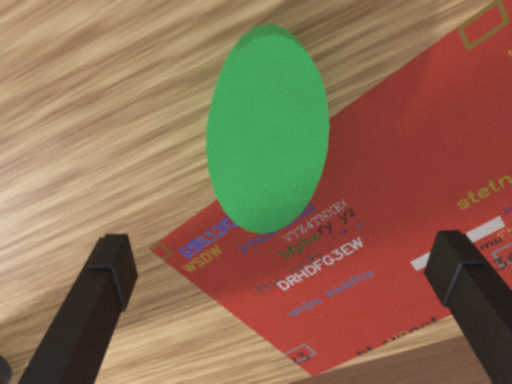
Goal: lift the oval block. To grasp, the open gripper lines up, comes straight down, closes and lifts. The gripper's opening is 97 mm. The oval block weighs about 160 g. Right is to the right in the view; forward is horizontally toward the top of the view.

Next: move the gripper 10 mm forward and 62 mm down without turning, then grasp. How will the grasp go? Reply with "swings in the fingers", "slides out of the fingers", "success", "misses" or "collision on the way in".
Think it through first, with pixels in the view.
Open fingertips: (167, 147) and (376, 146)
Their height above the table: 45 mm
Way in: clear.
Between the pads: nothing. They close 9 mm short of it.
Answer: misses

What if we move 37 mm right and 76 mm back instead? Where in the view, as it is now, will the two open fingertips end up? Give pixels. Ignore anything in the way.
(250, 383) and (468, 380)

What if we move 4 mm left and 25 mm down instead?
(142, 212) and (392, 209)

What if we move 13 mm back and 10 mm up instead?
(133, 306) and (431, 302)

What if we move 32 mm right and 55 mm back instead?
(237, 356) and (472, 352)

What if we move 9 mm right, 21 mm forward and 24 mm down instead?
(167, 165) and (440, 163)

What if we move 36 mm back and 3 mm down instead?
(153, 319) and (401, 316)

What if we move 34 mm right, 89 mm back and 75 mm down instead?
(245, 279) and (396, 277)

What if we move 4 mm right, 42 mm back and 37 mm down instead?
(179, 269) and (381, 266)
